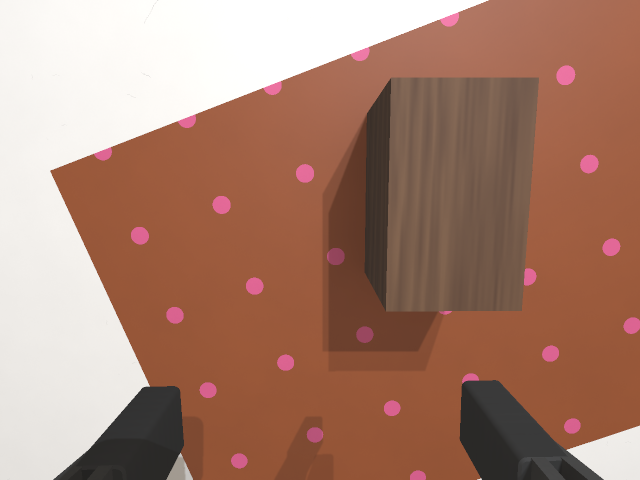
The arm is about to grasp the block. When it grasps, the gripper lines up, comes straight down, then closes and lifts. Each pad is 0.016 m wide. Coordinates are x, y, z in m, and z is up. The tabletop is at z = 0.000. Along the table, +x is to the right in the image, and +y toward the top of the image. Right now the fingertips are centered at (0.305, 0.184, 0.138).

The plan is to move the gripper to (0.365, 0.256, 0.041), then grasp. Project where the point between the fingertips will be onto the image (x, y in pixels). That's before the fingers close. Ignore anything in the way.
(435, 172)

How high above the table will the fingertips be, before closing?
0.041 m

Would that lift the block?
Yes.
